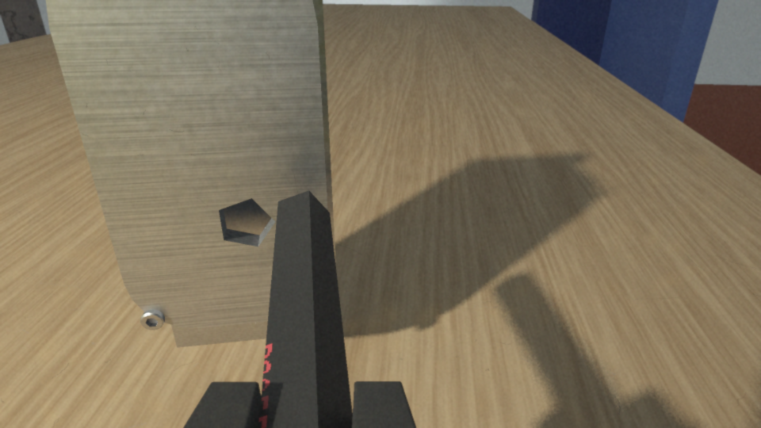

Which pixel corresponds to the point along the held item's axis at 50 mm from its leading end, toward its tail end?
(303, 348)

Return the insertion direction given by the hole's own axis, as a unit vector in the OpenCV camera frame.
[-0.15, -0.46, 0.88]

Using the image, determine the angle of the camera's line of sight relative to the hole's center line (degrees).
29 deg

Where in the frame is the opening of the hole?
(245, 223)

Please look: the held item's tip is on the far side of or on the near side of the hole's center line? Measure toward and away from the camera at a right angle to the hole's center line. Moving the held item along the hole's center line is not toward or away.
near side

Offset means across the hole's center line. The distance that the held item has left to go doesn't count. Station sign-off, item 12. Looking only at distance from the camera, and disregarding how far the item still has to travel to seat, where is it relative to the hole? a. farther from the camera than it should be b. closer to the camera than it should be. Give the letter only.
b

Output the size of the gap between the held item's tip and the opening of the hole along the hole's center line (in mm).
12 mm

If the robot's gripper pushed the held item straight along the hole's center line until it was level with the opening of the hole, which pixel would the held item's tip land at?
(302, 193)

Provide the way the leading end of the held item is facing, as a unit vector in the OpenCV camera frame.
[-0.15, -0.46, 0.88]

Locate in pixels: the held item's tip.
(302, 213)
